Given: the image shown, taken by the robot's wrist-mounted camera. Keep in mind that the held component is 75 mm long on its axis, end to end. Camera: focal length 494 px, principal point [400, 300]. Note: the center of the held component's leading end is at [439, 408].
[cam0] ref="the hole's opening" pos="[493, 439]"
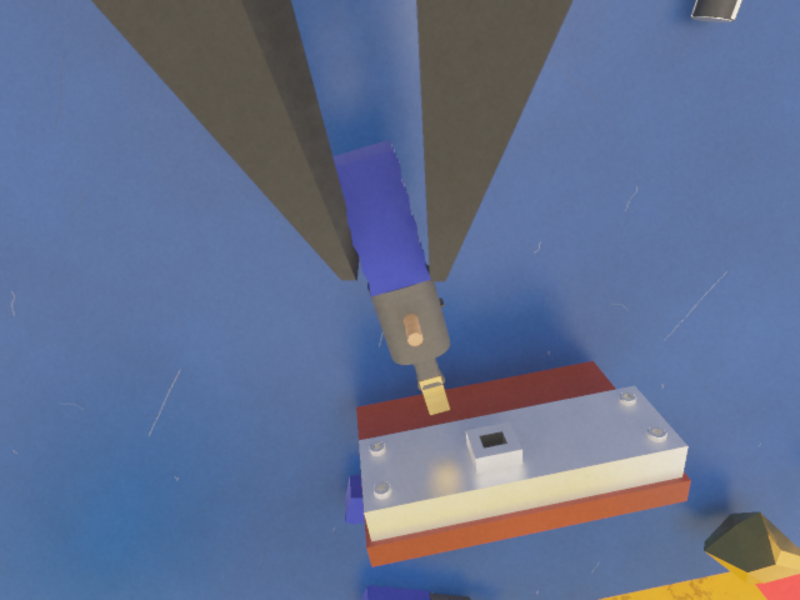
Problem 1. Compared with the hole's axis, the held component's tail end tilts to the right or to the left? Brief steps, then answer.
Tip at [439, 408]
50 mm back along its center line: [392, 256]
If it were straight, that would be at [417, 250]
The difference has a component of 25.5 px to the left
At about 4.14 px/mm, that's 25.5 / 4.14 = 6.2 mm
Its tail end leans asin(6.2 / 50) = 7° that way, so its tip points to the right
Answer: left
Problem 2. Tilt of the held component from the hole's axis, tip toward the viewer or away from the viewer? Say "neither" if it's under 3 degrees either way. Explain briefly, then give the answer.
If it were straight, the held component would be seen about 49° from end-on
It's seen about 48° from end-on
Its tail end leans 49 - 48 = 1° toward the viewer, so its tip points away from the viewer
Answer: neither
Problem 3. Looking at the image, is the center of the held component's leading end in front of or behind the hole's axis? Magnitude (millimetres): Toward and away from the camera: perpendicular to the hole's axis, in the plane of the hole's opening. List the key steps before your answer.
Tip at [439, 408], hole at [493, 439]
Gap along the axis ≈ 6.0 mm
Pushed straight in, it lands at [441, 423]
Its miss has a component of 19.9 px away from the viewer
Scale that way ≈ 2.52 px/mm
Offset = 19.9 / 2.52 = 7.9 mm
Answer: behind, 7.9 mm
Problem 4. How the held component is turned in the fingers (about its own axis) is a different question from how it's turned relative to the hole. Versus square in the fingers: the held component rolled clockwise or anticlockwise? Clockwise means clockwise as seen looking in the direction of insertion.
anticlockwise
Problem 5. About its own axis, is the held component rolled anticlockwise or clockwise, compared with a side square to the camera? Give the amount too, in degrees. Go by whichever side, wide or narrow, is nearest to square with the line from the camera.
clockwise, 2 degrees
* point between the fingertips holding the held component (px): [394, 269]
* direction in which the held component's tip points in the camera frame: [0.26, 0.84, 0.48]
